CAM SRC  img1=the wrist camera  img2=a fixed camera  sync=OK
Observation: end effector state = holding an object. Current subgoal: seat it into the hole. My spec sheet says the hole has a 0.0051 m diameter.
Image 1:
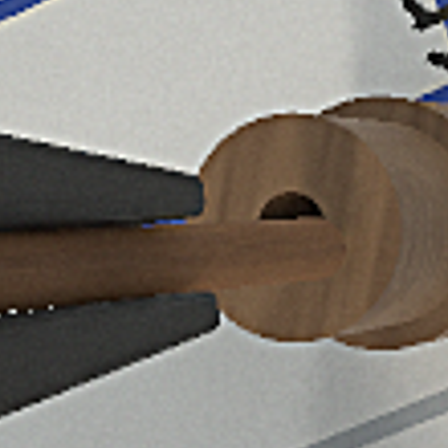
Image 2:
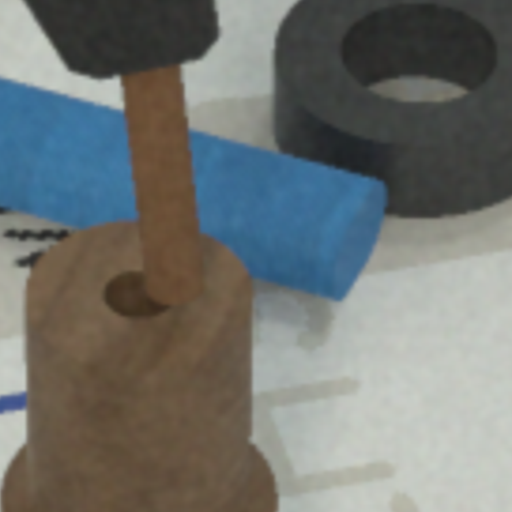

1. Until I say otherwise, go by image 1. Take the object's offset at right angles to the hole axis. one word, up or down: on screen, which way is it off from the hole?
down
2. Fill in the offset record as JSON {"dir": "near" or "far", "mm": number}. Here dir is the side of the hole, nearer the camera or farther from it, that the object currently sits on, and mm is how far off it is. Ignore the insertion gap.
{"dir": "near", "mm": 2.7}
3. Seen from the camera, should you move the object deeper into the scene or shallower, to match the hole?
Deeper
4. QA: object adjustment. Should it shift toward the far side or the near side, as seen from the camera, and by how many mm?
Far side, 2.7 mm
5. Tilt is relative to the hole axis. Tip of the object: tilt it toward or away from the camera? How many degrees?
Away, 5°
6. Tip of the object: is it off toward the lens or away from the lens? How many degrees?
Toward the lens, 5°
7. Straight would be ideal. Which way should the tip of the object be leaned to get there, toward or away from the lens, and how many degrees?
Away from the lens, 5°
